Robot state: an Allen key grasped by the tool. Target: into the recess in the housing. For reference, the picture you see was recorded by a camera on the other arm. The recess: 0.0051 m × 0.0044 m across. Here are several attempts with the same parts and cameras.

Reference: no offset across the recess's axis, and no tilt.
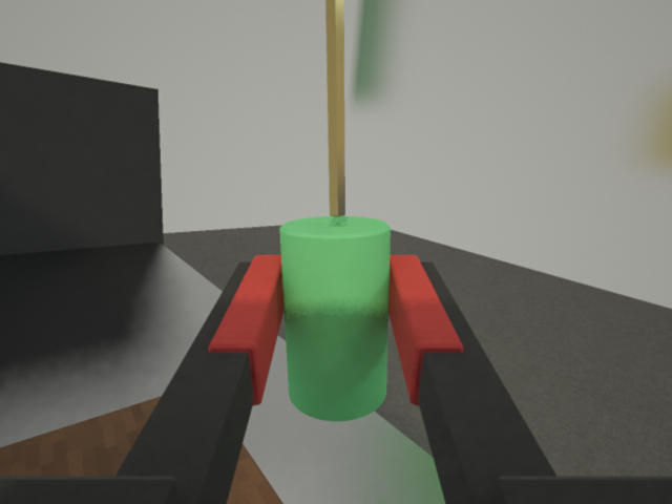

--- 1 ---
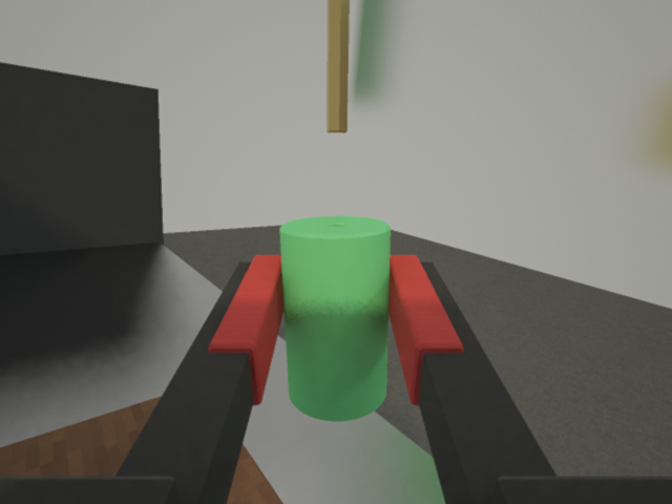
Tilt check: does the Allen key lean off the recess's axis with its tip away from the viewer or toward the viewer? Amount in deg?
0 degrees
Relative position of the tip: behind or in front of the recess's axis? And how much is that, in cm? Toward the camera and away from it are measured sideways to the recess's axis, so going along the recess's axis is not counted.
In front, 1.16 cm
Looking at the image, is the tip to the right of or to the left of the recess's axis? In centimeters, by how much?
Right, 0.01 cm
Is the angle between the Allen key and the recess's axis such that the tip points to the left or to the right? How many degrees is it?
Left, 1 degree
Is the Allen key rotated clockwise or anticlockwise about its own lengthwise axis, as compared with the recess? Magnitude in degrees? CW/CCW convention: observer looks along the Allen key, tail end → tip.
Anticlockwise, 6 degrees
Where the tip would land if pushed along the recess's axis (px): (338, 234)

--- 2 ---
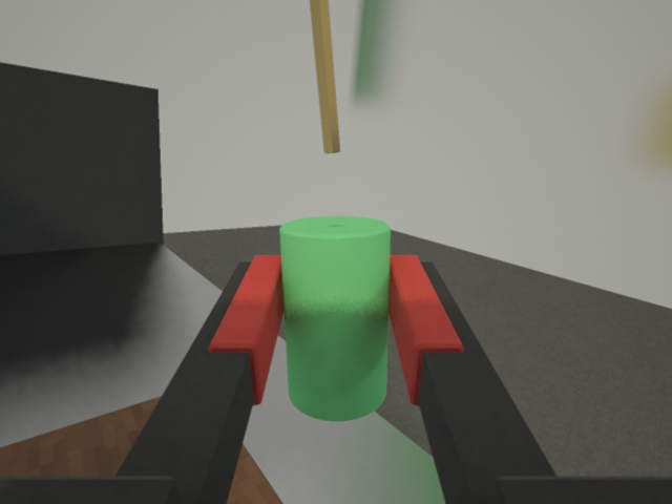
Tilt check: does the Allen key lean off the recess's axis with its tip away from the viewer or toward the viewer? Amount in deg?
Away, 7 degrees
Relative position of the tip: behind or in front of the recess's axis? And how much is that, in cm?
Behind, 0.04 cm
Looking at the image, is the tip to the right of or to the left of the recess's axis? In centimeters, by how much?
Left, 0.10 cm
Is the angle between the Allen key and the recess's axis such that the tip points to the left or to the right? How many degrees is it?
Right, 4 degrees
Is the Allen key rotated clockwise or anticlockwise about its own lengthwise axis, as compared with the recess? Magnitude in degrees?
0 degrees
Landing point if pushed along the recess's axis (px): (333, 224)

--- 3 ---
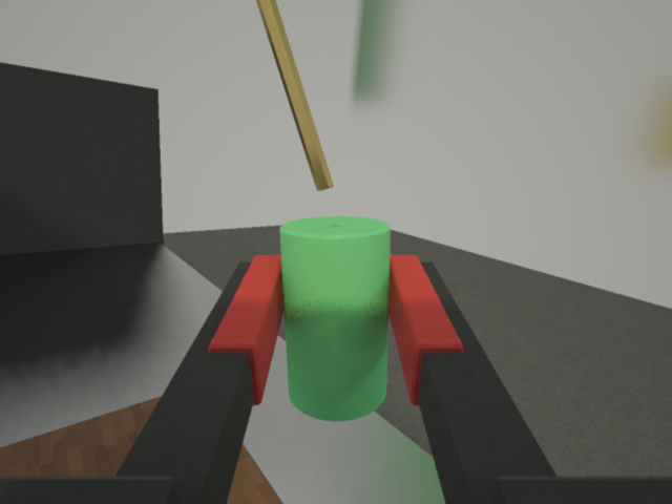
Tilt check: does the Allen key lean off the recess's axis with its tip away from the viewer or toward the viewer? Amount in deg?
Toward, 6 degrees
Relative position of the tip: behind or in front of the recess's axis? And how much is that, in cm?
Behind, 0.23 cm
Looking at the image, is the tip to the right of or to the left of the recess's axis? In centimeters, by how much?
Left, 0.27 cm
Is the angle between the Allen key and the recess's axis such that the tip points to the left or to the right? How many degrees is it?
Right, 17 degrees
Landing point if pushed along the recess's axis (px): (326, 223)
